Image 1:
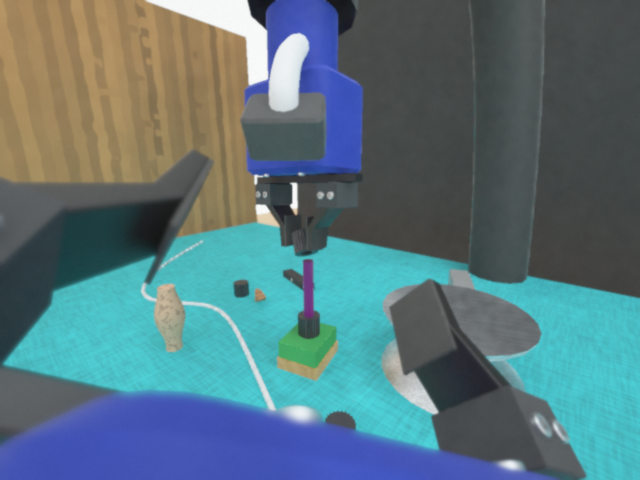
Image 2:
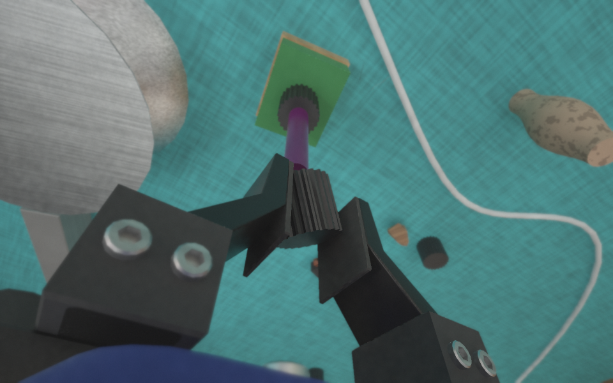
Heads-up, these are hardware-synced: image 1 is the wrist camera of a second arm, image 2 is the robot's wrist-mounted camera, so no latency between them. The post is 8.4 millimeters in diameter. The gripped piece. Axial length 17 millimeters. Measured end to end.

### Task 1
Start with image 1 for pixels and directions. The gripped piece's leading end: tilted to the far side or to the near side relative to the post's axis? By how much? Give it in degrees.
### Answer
near side, 34°
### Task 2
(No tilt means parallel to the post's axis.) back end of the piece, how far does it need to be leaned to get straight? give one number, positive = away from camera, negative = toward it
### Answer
-34°
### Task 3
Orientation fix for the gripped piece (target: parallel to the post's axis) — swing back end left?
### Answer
no
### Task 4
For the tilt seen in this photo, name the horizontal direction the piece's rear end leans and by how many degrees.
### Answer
Left, 8°
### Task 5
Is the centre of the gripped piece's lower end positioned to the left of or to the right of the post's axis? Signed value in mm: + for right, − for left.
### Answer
-1
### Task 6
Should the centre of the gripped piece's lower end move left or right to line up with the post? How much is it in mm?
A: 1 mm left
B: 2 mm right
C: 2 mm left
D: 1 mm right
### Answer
D
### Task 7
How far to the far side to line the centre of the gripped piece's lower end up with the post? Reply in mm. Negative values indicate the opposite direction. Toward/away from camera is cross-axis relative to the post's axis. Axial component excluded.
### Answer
1
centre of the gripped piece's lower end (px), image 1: (306,253)
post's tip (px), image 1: (308,260)
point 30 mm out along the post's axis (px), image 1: (307,222)
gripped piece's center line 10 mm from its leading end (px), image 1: (304,240)
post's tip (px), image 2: (295,174)
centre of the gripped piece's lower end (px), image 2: (297,183)
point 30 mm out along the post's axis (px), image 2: (291,245)
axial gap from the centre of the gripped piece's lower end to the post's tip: 7 mm
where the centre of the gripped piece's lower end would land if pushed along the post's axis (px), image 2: (298,171)
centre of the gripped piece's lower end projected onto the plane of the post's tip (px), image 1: (306,261)
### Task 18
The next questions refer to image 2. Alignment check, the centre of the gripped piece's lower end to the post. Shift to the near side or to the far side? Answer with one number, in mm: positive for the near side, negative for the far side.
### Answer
-1
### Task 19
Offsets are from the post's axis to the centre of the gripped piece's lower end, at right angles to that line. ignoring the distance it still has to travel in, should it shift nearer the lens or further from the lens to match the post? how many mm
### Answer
further from the lens, 1 mm
